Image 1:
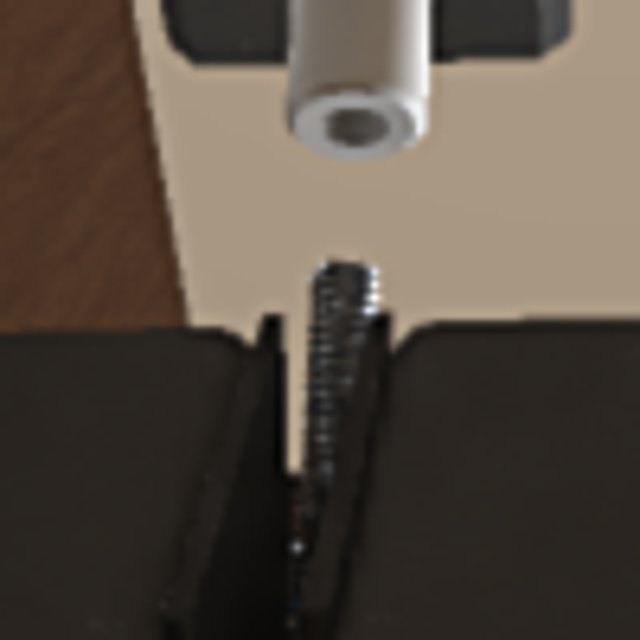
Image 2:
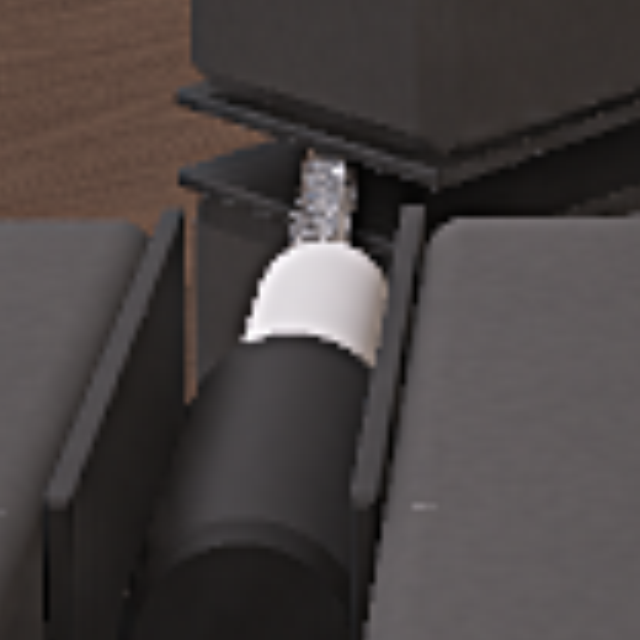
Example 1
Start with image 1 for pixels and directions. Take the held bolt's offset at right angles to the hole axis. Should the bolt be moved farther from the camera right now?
No
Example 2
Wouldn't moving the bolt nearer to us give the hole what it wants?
Yes
